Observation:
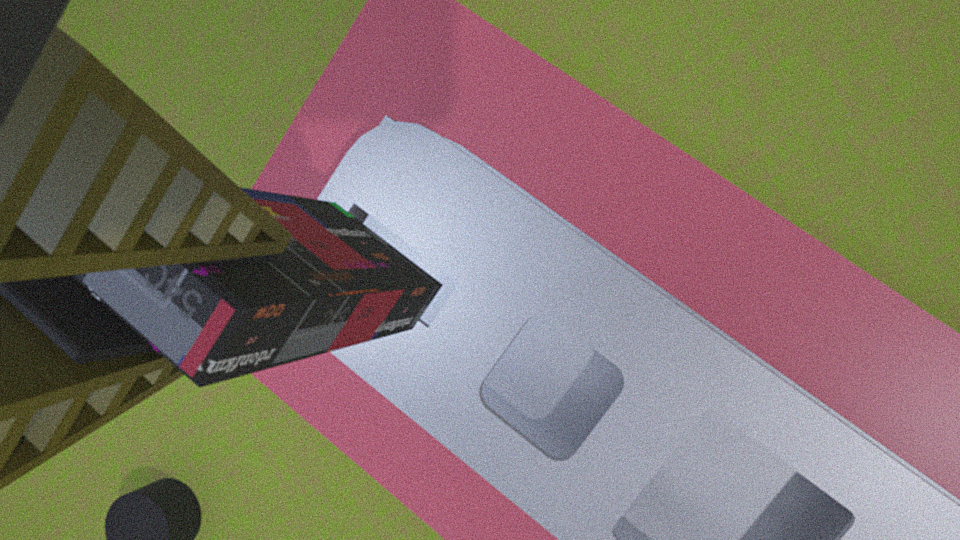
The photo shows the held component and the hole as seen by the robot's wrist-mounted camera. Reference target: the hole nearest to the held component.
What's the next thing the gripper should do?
It's lined up and straight, so push it straight in.

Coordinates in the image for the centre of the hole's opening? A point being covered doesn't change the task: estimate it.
[390, 264]

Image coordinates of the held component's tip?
[375, 265]

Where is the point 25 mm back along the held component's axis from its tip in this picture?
[320, 266]

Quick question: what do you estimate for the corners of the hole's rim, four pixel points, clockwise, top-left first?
[353, 202], [459, 282], [427, 328], [324, 247]

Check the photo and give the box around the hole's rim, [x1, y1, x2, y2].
[324, 202, 459, 328]

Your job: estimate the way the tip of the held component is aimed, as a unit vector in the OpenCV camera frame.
[0.26, -0.02, 0.96]

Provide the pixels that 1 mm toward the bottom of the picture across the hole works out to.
4.4

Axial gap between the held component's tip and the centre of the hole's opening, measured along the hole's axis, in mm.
9 mm

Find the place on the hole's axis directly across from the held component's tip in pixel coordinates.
[375, 265]

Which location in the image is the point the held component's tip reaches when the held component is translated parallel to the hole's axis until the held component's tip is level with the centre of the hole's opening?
[390, 264]
